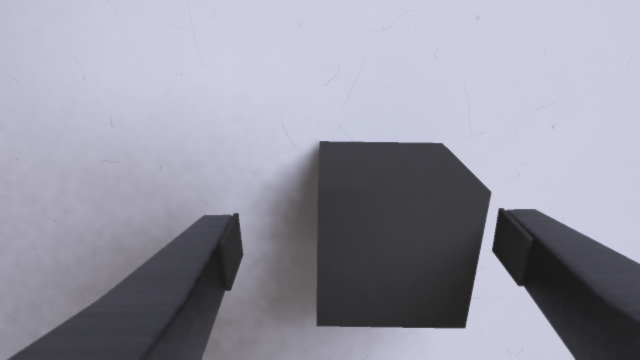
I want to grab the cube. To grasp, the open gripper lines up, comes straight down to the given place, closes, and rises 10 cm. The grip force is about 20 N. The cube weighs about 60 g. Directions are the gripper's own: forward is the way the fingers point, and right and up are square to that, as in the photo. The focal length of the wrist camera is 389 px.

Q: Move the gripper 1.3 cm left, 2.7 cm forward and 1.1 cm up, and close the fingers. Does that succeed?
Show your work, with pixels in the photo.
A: Open fingertips: [212, 159] and [420, 155]
Their height above the table: 1.0 cm
Way in: a finger hits the cube at [455, 191].
Answer: No
